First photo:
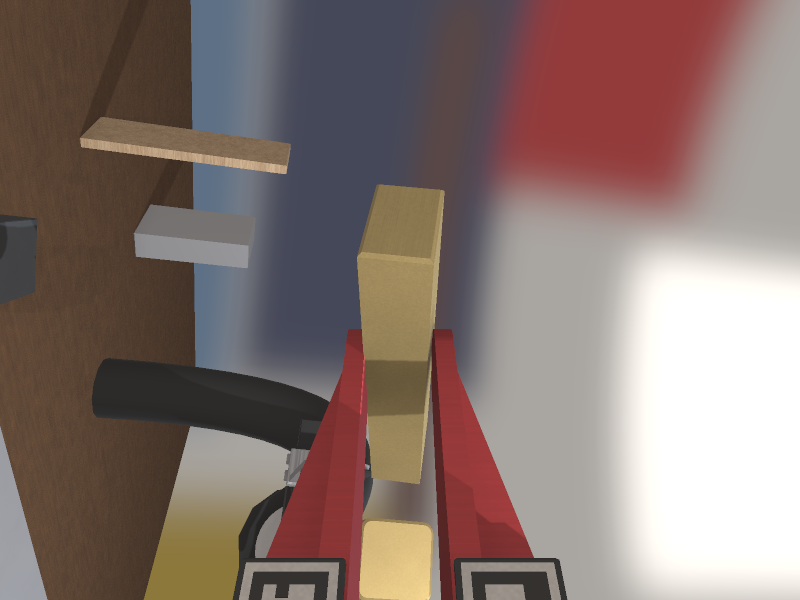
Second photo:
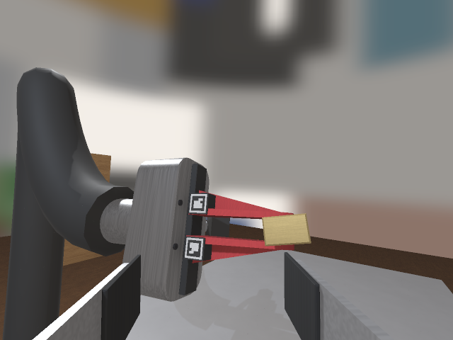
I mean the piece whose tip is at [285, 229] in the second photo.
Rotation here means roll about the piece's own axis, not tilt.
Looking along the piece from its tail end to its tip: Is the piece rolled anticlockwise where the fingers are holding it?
no
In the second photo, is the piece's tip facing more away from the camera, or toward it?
toward
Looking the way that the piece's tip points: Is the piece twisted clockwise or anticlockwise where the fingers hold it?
clockwise
